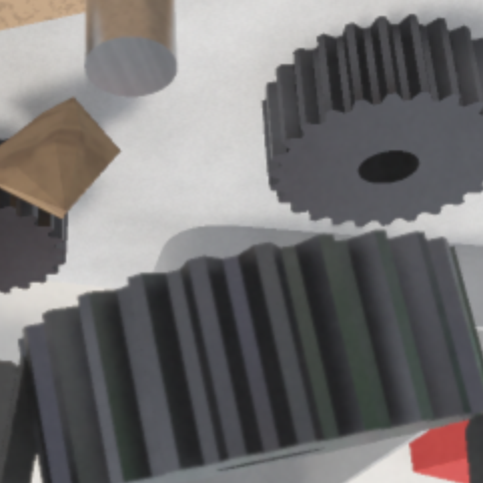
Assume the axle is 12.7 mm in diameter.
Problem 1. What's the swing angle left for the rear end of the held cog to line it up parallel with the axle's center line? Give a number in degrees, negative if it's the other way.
+9
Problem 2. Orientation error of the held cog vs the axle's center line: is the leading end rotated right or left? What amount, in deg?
9° left
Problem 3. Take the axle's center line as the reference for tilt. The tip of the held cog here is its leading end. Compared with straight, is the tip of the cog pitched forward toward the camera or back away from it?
The tip is pitched forward toward the camera.
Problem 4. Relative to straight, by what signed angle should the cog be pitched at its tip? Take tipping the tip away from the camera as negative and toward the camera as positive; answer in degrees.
-12°
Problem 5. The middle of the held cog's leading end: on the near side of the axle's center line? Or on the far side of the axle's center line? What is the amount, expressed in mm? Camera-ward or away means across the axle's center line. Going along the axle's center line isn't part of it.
2 mm to the far side
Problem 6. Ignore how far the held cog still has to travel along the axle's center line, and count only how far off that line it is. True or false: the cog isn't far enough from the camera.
False
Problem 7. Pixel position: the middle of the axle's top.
(131, 68)
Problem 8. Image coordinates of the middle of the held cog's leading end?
(235, 304)
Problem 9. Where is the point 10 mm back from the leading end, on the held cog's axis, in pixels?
(252, 383)
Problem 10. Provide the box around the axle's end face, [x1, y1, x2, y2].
[84, 36, 177, 96]
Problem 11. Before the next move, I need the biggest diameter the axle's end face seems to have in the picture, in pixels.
93
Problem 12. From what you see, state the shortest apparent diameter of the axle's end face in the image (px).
60
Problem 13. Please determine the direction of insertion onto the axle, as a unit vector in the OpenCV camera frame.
[-0.03, -0.91, 0.41]
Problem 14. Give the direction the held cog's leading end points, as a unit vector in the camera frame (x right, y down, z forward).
[-0.20, -0.96, 0.20]
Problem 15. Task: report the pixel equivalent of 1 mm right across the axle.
7.3
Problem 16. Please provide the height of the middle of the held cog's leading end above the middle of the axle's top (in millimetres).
35
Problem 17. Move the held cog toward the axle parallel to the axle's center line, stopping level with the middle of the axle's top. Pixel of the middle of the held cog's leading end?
(222, 76)
